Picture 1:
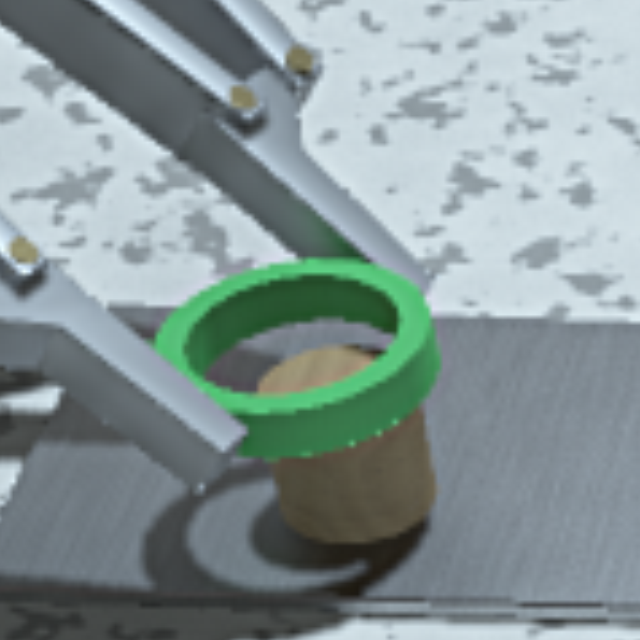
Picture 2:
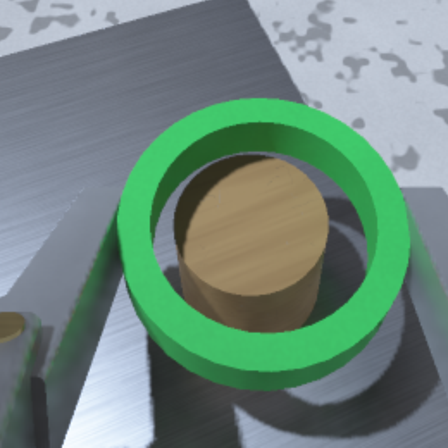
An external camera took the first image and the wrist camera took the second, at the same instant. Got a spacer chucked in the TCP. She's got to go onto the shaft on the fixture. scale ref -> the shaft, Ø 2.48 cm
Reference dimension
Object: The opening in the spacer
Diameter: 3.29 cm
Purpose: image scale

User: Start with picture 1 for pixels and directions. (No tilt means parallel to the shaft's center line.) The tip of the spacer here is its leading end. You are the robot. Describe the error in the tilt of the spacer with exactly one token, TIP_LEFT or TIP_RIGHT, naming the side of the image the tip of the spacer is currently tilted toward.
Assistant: TIP_RIGHT

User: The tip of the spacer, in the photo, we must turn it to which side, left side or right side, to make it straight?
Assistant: left

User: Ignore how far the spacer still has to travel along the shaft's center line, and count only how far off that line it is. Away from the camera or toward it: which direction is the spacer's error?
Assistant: Away from the camera.

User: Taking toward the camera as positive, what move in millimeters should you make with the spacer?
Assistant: 1.9 mm
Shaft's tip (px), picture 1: (337, 388)
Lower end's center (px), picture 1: (305, 379)
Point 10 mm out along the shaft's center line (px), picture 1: (326, 335)
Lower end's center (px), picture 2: (261, 243)
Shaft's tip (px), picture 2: (250, 219)
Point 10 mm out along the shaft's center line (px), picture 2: (251, 186)
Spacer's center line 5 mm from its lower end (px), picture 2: (263, 228)
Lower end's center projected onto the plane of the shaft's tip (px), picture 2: (261, 247)
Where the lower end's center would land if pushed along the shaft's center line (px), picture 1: (306, 386)

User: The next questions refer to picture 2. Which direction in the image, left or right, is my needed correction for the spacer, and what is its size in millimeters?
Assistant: Left, 1.7 mm

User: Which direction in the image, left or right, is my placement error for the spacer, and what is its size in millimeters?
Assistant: Right, 1.7 mm
